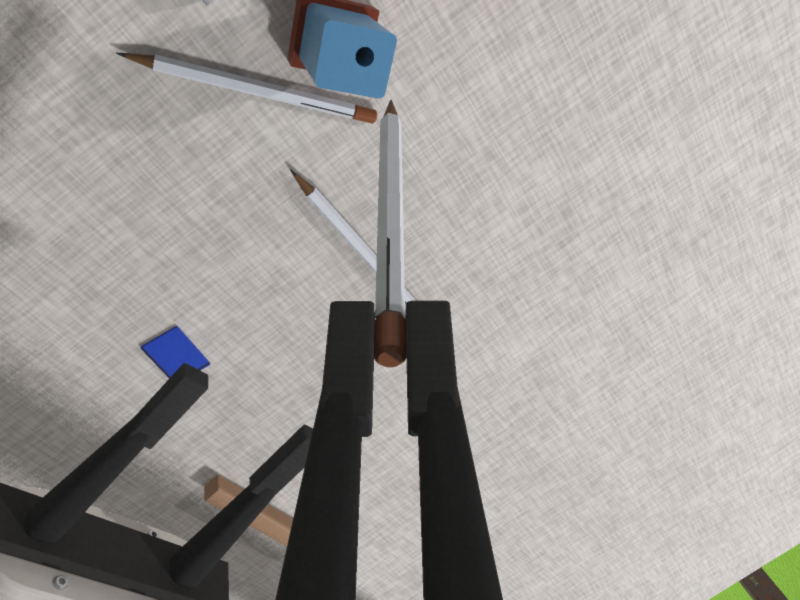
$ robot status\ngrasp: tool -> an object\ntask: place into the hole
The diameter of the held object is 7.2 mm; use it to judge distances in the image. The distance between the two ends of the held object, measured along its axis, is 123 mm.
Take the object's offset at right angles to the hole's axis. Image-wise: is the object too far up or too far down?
Too far down

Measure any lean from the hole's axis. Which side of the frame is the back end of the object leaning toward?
Left

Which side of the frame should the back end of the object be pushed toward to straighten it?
Right

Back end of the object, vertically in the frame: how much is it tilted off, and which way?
11°, down

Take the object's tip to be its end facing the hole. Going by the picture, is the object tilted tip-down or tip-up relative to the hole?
tip-up

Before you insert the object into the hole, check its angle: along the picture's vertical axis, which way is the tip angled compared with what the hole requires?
Up
